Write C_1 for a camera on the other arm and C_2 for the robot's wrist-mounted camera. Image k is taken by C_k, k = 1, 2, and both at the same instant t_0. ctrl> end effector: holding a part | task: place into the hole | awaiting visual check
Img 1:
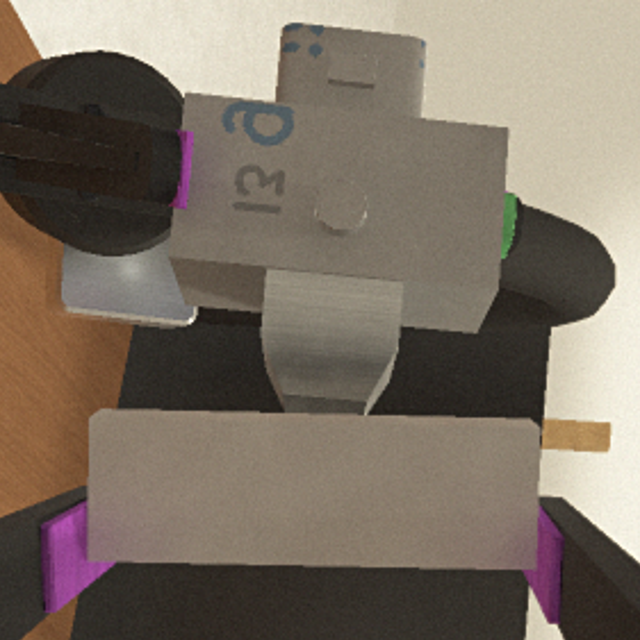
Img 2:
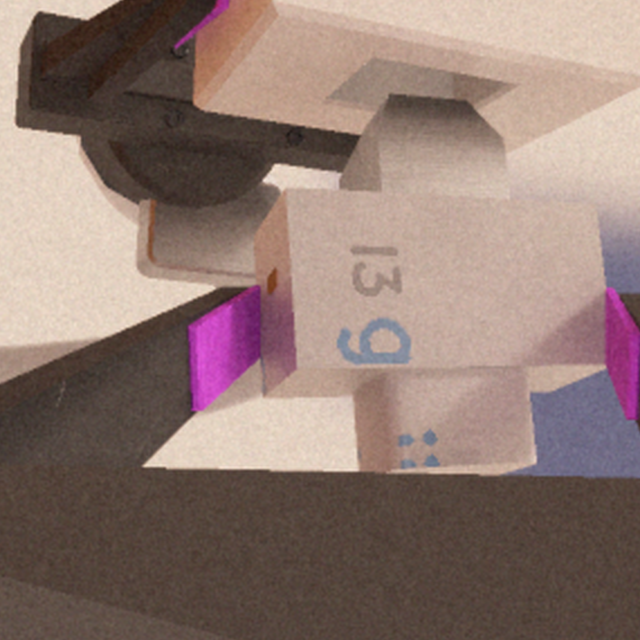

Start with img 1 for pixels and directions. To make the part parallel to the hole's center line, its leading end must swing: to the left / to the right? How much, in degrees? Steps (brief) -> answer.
Leading end at [324, 407]
50 mm back along its center line: [347, 130]
If it were straight, that would be at [330, 112]
The difference has a component of 18.1 px to the right
At about 5.81 px/mm, that's 18.1 / 5.81 = 3.1 mm
Its rear end leans asin(3.1 / 50) = 4° that way, so its leading end points to the left
Final answer: right, 4 degrees
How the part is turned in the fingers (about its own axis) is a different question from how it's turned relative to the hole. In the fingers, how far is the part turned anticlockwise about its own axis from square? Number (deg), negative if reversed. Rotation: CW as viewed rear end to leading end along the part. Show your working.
Across its leading end, its midline runs from [284, 403] to [365, 411]
Square in the fingers, that would run from [287, 400] to [360, 414]
So it's rolled about 24° clockwise
Final answer: -24
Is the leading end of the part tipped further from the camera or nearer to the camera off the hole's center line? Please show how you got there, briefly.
Leading end at [324, 407]
50 mm back along its center line: [347, 130]
If it were straight, that would be at [330, 112]
The difference has a component of 14.4 px further from the camera
At about 1.99 px/mm, that's 14.4 / 1.99 = 7.2 mm
Its rear end leans asin(7.2 / 50) = 8° that way, so its leading end points nearer to the camera
Final answer: nearer
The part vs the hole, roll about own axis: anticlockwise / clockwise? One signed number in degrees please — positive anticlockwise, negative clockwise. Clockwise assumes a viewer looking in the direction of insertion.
3
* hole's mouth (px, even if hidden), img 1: [325, 427]
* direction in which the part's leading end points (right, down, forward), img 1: [-0.07, 0.99, -0.11]
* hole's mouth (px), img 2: [417, 94]
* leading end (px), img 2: [415, 113]
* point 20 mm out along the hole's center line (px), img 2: [414, 207]
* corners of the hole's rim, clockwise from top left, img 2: [326, 102], [375, 59], [513, 85], [451, 123]
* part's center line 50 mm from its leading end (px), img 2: [439, 396]
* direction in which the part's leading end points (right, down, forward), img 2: [-0.09, -0.98, 0.19]
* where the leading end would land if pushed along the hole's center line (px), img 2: [415, 94]
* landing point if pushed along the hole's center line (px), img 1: [324, 427]
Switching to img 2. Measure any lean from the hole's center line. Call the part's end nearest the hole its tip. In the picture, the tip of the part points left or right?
left
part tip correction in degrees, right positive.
6
